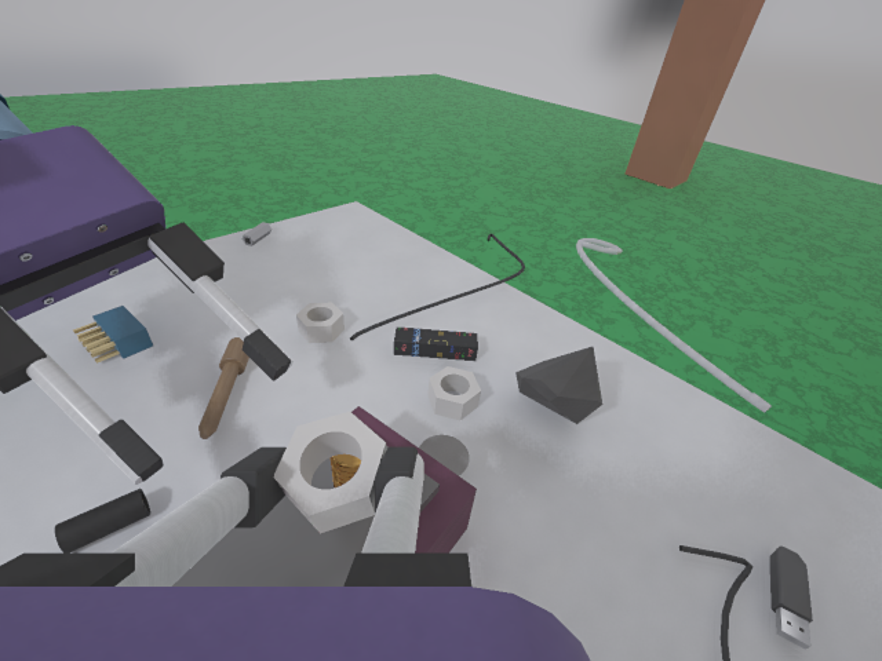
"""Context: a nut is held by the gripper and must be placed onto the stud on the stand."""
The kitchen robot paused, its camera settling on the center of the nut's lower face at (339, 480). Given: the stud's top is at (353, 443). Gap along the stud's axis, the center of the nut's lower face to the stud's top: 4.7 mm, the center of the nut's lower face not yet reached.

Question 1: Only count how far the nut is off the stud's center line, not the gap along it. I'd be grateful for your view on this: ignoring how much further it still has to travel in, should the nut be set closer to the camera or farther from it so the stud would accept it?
farther
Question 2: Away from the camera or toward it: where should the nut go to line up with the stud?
Away from it
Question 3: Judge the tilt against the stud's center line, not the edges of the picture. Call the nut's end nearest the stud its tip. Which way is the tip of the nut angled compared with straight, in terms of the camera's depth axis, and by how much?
Away from the camera, 8°
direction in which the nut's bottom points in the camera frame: [0.00, 0.67, 0.74]
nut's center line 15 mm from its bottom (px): (332, 461)
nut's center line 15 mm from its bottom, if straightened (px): (337, 455)
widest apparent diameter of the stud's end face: 46 px
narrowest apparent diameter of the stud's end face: 37 px
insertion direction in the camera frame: [-0.08, 0.78, 0.62]
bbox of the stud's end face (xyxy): [330, 426, 376, 463]
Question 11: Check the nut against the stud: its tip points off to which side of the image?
Right
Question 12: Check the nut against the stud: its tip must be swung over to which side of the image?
Left
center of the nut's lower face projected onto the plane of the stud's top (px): (340, 487)
